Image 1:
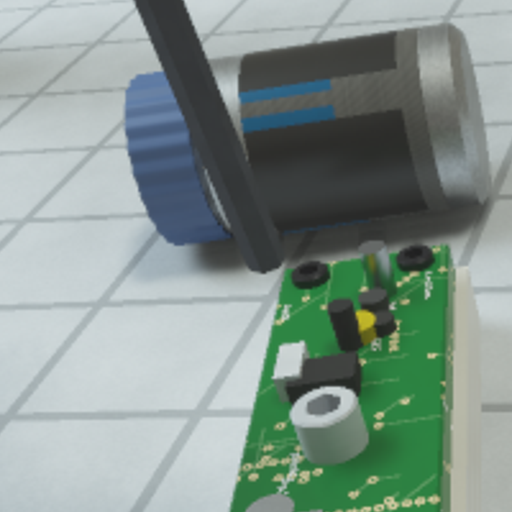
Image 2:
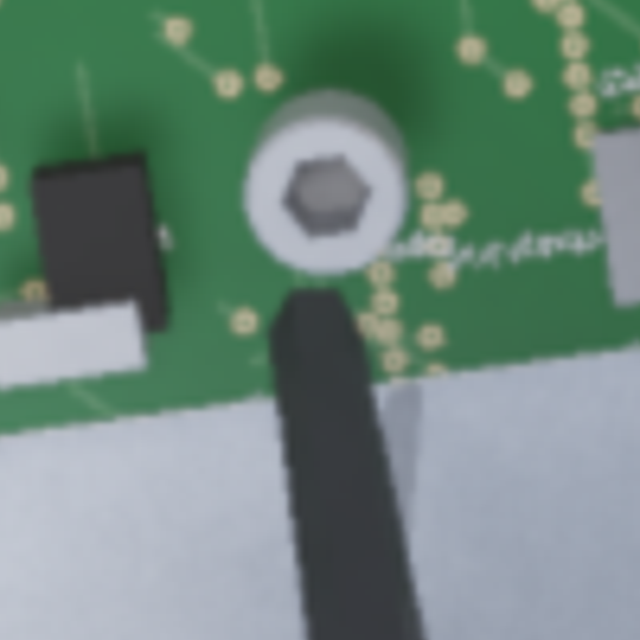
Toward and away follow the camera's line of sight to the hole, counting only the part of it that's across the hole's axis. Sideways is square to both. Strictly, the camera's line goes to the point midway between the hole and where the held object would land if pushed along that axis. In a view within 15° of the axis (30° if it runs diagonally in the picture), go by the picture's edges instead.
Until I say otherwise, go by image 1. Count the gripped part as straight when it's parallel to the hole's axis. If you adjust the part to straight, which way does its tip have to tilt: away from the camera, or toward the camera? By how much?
Toward the camera, 4 degrees
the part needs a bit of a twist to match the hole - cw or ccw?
ccw
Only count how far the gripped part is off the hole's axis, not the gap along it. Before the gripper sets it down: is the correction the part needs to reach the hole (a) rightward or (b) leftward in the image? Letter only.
a
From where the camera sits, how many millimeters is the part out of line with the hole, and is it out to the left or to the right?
0.9 mm, to the left
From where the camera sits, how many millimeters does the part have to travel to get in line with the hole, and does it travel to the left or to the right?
0.9 mm, to the right
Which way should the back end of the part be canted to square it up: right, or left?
It should be canted right.
